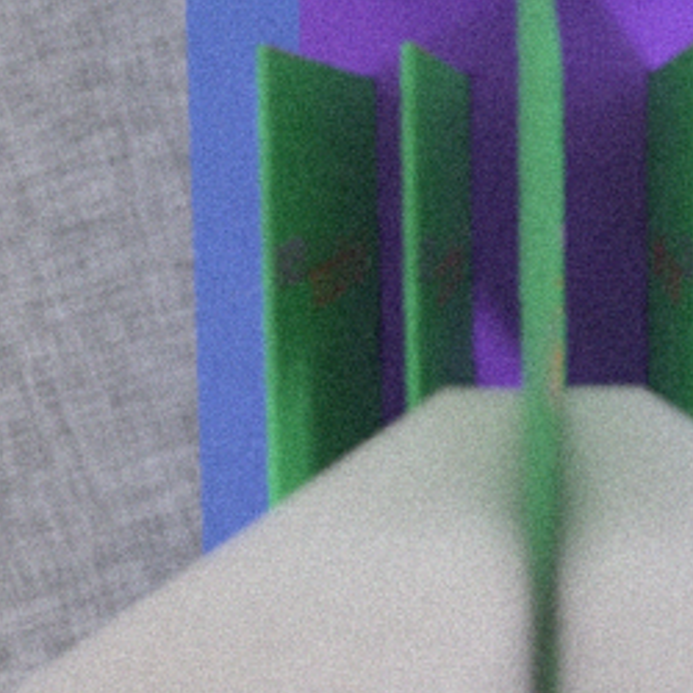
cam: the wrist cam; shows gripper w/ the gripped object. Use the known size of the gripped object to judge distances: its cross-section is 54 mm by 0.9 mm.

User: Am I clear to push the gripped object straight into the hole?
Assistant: Yes. It's lined up and straight, so push it straight in.
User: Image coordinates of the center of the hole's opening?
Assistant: (559, 304)
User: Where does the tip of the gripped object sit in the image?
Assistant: (559, 321)
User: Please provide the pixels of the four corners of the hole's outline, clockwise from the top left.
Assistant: (552, 82), (563, 82), (567, 520), (556, 520)
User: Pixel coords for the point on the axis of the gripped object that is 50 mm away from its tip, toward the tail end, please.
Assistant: (552, 432)
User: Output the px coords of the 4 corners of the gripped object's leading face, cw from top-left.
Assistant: (552, 81), (561, 81), (565, 553), (557, 553)
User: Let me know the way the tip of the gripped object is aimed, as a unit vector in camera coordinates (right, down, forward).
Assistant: [0.05, -0.08, 1.00]
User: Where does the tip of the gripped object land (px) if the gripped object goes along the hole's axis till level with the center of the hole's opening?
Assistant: (559, 304)
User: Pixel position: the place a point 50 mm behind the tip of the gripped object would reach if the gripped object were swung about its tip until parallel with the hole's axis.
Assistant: (557, 431)
